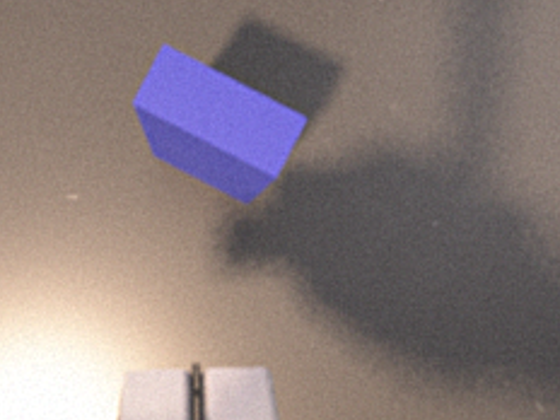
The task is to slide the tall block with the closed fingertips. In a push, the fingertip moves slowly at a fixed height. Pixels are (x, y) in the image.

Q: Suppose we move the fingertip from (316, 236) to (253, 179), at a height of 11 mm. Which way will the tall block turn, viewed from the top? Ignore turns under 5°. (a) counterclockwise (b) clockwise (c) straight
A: c
